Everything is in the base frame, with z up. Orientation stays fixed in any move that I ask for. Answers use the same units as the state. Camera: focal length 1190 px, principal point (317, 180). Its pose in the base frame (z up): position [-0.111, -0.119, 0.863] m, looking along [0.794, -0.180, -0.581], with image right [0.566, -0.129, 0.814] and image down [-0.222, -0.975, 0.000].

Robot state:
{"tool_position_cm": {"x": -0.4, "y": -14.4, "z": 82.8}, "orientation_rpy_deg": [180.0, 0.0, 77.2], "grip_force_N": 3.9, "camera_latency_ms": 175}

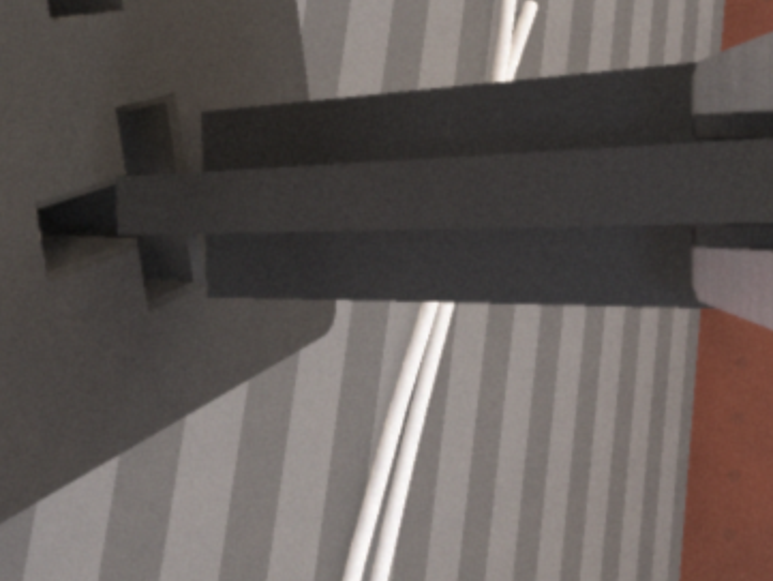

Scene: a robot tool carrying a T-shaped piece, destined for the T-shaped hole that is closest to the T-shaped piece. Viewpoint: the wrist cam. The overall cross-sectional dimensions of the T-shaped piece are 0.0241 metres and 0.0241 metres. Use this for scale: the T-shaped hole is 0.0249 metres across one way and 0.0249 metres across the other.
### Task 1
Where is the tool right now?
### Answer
{"x": -0.4, "y": -14.4, "z": 82.8}

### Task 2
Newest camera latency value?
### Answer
175 ms
